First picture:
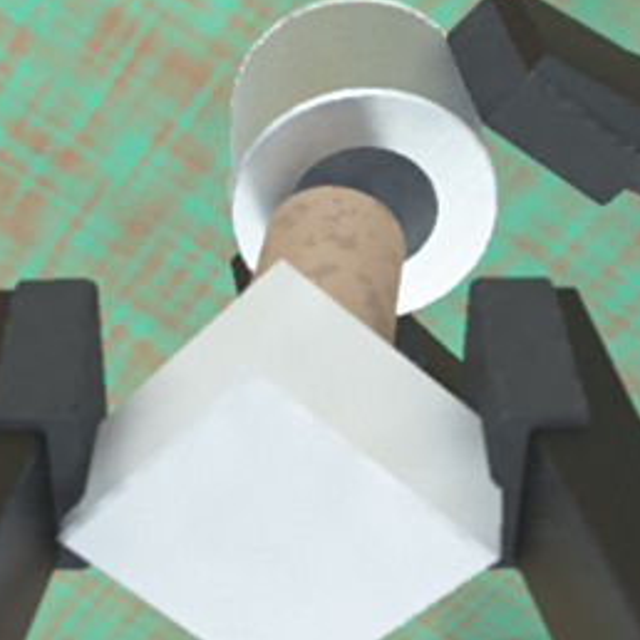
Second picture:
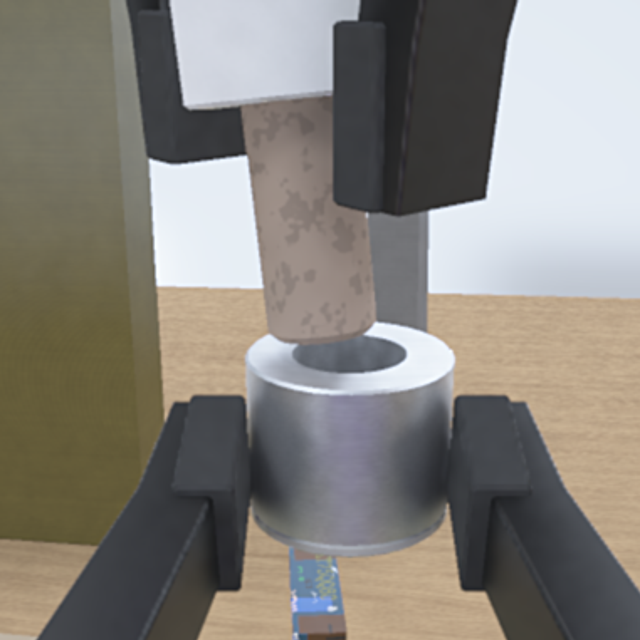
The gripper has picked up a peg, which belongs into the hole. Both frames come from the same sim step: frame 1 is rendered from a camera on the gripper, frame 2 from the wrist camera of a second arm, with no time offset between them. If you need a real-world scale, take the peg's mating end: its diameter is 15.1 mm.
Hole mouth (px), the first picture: [363, 212]
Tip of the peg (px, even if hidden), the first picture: [335, 242]
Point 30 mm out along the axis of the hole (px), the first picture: [382, 383]
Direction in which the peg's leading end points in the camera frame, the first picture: [0.16, -0.58, 0.80]
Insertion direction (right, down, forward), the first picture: [0.01, -0.59, 0.81]
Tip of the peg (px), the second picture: [323, 333]
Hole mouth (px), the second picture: [349, 353]
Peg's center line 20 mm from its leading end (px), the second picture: [307, 187]
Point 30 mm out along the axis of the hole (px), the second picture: [351, 132]
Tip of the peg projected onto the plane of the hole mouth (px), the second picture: [323, 350]
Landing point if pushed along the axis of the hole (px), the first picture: [334, 229]
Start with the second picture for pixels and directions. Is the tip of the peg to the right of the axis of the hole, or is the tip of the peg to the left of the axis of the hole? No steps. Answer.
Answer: Left
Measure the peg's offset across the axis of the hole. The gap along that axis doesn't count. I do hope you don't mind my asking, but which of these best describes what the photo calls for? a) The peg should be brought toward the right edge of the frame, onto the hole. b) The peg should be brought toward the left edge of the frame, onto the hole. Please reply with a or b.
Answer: a
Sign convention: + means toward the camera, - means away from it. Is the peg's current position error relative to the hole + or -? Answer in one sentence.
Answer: The error is -.
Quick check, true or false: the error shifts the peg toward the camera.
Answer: False
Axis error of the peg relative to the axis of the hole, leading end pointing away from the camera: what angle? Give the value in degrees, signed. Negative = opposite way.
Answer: -6.6
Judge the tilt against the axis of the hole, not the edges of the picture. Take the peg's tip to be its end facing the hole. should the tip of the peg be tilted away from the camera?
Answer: yes
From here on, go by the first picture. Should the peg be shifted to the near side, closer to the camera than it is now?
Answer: Yes
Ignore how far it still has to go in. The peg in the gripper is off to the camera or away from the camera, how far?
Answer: Away from the camera, 1.8 mm.
